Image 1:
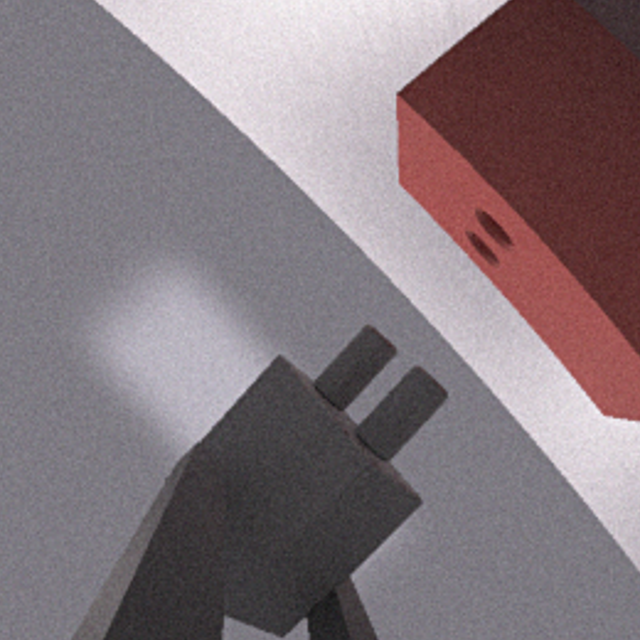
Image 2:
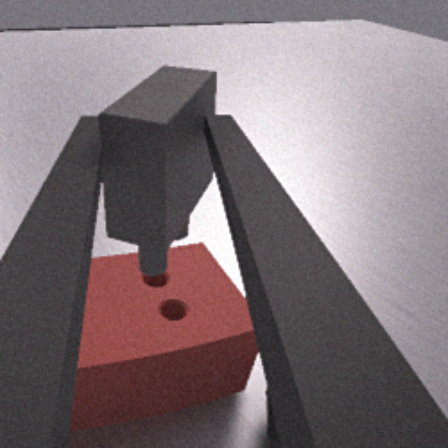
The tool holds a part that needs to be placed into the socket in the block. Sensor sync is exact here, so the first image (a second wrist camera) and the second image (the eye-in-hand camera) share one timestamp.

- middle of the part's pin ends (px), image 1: [407, 356]
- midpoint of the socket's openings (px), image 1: [488, 240]
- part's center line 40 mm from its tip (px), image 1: [254, 519]
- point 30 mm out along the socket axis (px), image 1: [373, 345]
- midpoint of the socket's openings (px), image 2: [164, 293]
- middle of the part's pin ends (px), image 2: [165, 250]
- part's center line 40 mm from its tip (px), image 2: [164, 126]
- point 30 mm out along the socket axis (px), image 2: [174, 222]
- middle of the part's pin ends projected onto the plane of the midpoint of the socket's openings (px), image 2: [156, 314]
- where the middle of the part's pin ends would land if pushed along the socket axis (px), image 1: [518, 255]
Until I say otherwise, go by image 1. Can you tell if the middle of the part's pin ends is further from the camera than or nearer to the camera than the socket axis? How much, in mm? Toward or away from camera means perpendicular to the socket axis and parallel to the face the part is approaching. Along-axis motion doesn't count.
nearer, 9.1 mm
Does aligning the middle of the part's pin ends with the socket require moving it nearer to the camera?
no
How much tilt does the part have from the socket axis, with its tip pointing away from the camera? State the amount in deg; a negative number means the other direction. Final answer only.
0
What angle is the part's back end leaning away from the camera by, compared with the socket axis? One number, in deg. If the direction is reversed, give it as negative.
0
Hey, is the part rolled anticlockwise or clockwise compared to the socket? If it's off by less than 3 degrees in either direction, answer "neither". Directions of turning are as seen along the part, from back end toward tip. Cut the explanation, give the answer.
clockwise
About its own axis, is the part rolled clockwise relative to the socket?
yes
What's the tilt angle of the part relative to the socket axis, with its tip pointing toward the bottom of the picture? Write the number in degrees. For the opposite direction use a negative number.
-6
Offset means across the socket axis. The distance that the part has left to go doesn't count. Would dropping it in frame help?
No
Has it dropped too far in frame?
Yes
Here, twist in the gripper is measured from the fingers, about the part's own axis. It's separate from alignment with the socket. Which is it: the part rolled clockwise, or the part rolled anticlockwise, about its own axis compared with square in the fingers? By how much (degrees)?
clockwise, 25 degrees
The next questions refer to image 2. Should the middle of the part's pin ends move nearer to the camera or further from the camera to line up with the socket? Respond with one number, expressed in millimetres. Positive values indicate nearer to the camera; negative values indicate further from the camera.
-10.6
